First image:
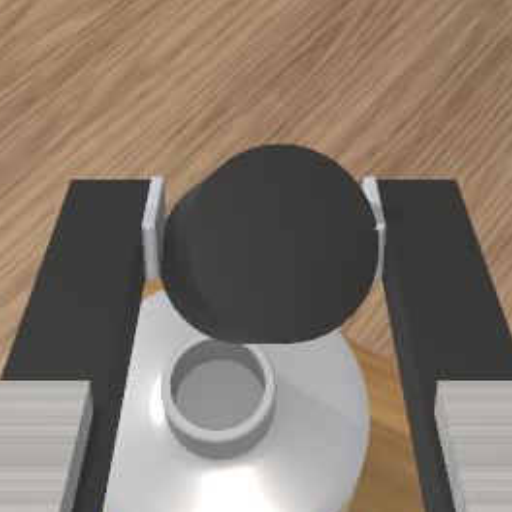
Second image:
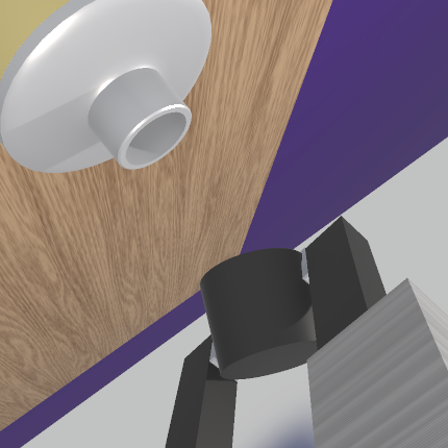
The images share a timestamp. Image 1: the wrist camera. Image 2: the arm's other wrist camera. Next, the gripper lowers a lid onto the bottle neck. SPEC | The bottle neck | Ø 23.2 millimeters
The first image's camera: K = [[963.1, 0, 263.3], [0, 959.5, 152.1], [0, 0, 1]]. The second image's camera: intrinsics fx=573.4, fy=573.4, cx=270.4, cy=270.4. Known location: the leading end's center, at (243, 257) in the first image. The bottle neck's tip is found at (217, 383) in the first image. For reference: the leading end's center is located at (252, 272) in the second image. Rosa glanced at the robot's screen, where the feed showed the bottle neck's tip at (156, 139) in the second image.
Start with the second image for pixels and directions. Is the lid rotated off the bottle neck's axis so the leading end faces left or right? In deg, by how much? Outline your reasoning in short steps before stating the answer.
Leading end at (252, 272)
20 mm back along its center line: (272, 344)
If it were straight, that would be at (301, 331)
The difference has a component of 29.5 px left
At about 3.92 px/mm, that's 29.5 / 3.92 = 7.5 mm
Its rear end leans asin(7.5 / 20) = 22° that way, so its leading end points right
Answer: Right, 22 degrees
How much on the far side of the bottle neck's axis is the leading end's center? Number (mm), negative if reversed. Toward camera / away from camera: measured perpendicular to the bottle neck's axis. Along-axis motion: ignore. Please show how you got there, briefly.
The second image: leading end at (252, 272), bottle neck at (156, 139)
The first image: leading end at (243, 257), bottle neck at (217, 383)
Let g be the gap along the axis, d the offset away from the second image's camera, and s the offset to the right in the second image
s ≈ -2.6 mm
In the second image it looks 41.5 mm out along the axis: 0.9 g + 0.43 d = 41.5
In the first image it looks 19.8 mm out along the axis: 0.33 g + 0.82 d + 0.46 s = 19.8
Solving: g = 41.9 mm, d = 8.7 mm
Answer: +8.7
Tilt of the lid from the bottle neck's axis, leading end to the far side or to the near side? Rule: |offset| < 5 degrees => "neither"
Far side
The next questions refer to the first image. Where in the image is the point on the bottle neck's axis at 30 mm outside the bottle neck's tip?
(210, 325)
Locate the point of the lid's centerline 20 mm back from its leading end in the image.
(277, 244)
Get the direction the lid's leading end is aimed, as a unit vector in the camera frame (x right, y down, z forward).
[-0.27, 0.19, 0.94]
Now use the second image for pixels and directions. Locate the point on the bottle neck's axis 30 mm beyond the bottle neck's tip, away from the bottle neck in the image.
(227, 226)
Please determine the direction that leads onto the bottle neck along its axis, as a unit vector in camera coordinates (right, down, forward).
[-0.63, -0.76, 0.15]
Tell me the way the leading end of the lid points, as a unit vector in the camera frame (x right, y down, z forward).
[-0.26, -0.90, 0.36]
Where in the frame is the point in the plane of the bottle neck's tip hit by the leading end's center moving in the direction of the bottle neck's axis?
(158, 157)
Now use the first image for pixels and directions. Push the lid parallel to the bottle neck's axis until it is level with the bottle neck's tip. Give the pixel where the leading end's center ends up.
(246, 347)
